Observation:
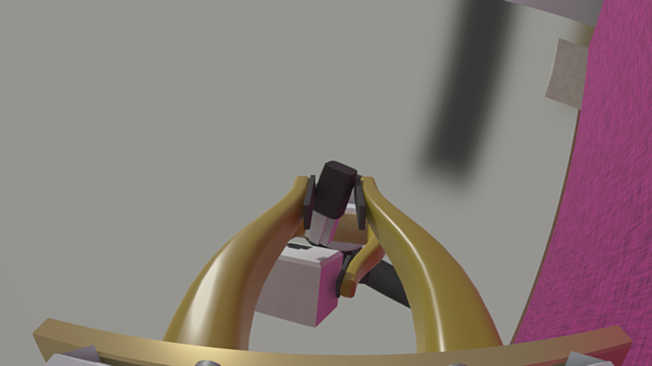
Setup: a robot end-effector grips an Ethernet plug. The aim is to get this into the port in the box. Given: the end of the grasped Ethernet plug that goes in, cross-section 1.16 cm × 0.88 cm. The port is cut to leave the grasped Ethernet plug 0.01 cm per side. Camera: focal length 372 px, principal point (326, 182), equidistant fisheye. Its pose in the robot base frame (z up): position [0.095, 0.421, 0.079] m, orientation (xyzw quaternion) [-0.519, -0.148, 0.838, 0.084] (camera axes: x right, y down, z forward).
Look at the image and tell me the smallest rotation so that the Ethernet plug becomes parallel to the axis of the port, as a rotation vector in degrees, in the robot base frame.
[18, -2, 10]

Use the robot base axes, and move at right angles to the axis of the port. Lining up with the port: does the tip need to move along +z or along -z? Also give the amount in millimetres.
+z, 14 mm

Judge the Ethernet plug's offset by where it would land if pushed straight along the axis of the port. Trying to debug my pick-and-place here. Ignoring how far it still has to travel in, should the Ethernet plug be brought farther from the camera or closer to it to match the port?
Farther

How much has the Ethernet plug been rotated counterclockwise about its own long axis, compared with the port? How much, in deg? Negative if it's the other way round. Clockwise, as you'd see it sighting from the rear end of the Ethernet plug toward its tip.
-1

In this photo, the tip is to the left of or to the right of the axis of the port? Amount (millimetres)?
right, 9 mm

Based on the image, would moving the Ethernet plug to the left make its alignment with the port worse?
No

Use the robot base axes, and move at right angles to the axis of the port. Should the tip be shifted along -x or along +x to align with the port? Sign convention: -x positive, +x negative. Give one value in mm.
+6

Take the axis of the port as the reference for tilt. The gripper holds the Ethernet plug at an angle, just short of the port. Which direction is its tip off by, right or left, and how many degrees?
Left, 11 degrees

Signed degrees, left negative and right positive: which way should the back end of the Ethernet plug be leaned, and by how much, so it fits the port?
-11°

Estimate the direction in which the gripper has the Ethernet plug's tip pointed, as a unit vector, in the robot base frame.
[-0.17, -0.98, 0.08]

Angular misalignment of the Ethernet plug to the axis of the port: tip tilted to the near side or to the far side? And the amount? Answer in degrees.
far side, 17 deg

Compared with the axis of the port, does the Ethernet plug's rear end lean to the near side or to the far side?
near side
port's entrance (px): (298, 246)
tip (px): (318, 238)
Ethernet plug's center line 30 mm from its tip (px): (336, 181)
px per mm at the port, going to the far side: 0.5
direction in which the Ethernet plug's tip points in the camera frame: [-0.28, 0.90, 0.34]
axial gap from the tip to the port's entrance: 7 mm
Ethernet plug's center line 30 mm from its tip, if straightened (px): (324, 175)
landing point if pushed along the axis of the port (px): (316, 253)
